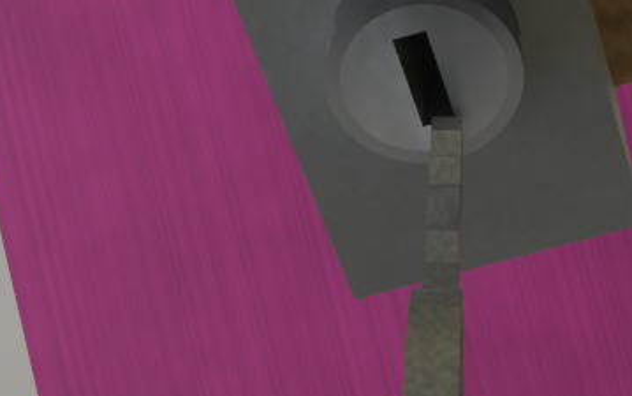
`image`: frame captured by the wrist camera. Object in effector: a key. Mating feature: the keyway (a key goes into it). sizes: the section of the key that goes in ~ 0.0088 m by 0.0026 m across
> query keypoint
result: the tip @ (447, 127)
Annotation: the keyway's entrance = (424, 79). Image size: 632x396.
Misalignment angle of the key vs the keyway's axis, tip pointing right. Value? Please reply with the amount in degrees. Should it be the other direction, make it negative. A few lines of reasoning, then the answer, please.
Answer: Tip at (447, 127)
20 mm back along its center line: (440, 311)
If it were straight, that would be at (448, 271)
The difference has a component of 7.9 px left
At about 13.17 px/mm, that's 7.9 / 13.17 = 0.6 mm
Its tail end leans asin(0.6 / 20) = 2° that way, so its tip points right
Answer: +2

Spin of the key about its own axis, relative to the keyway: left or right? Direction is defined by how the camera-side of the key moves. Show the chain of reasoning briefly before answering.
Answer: Across its tip, its midline runs from (432, 128) to (462, 127)
Matched to the keyway, that would run from (433, 130) to (461, 124)
So it's rolled about 15° right
Answer: Right

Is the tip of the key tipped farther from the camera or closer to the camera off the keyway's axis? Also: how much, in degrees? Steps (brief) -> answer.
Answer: Tip at (447, 127)
20 mm back along its center line: (440, 311)
If it were straight, that would be at (448, 271)
The difference has a component of 42.8 px farther from the camera
At about 10.61 px/mm, that's 42.8 / 10.61 = 4.0 mm
Its tail end leans asin(4.0 / 20) = 12° that way, so its tip points closer to the camera
Answer: 12° closer

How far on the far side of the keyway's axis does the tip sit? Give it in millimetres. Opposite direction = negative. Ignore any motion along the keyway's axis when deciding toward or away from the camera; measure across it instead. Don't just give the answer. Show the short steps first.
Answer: Tip at (447, 127), keyway at (424, 79)
Gap along the axis ≈ 0.5 mm
Pushed straight in, it lands at (447, 125)
Its miss has a component of 46.0 px farther from the camera
Scale that way ≈ 9.73 px/mm
Offset = 46.0 / 9.73 = 4.7 mm
Answer: +4.7
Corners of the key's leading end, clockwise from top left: (432, 117), (462, 117), (462, 138), (433, 138)
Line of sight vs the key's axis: 44°
